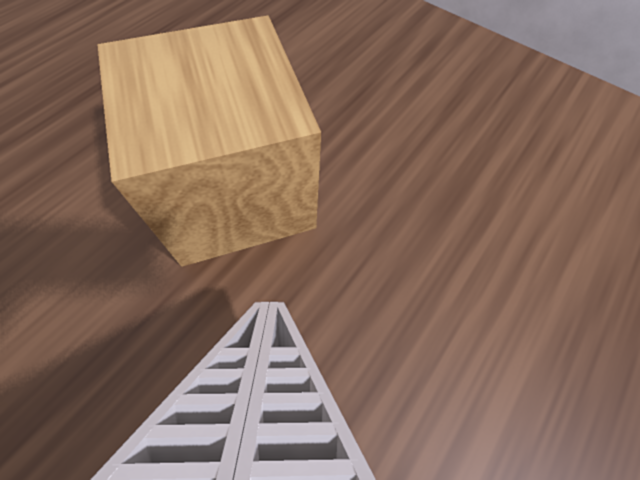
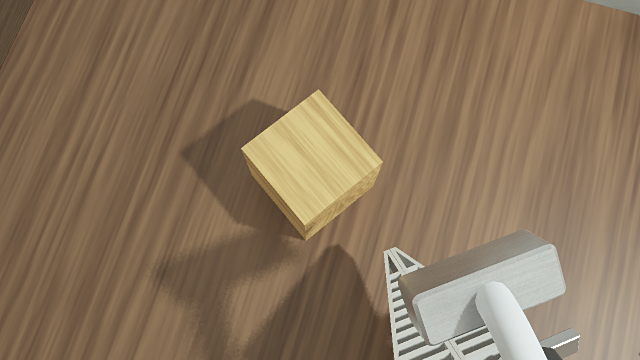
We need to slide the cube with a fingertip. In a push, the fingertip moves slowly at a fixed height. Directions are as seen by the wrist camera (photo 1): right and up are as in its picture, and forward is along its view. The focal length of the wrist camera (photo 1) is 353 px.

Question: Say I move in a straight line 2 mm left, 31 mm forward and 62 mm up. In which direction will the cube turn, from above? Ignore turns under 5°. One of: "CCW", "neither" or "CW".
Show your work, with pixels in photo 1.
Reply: The push goes from [270, 322] to [276, 134].
In photo 1, it goes mostly up.
The center of mass is at [222, 149]. Projected to the push's height, it's at [216, 130].
The push's line passes right of the center of mass.
Pushing up, right of the center of mass, turns it counterclockwise.
Answer: CCW

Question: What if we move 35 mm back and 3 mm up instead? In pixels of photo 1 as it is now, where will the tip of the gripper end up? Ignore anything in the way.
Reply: [243, 350]
